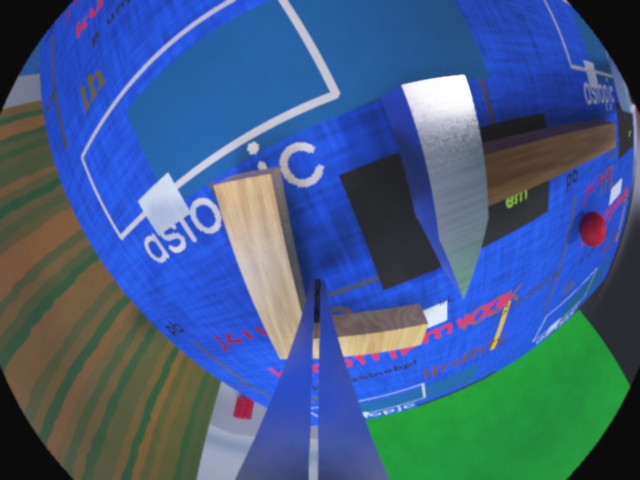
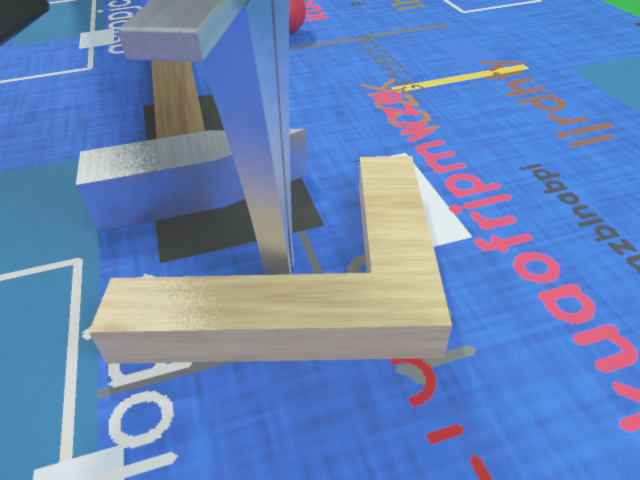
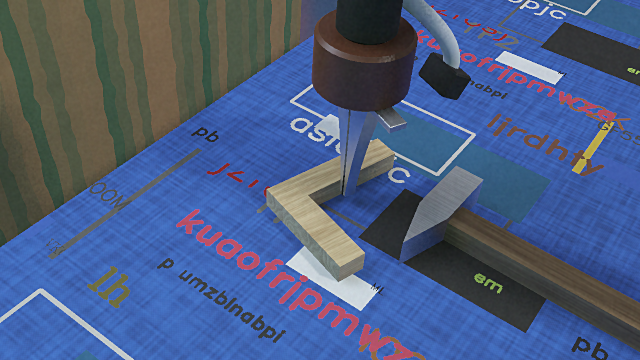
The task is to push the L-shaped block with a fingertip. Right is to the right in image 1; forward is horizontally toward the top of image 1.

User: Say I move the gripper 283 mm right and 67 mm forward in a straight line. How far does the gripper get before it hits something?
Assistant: About 64 mm
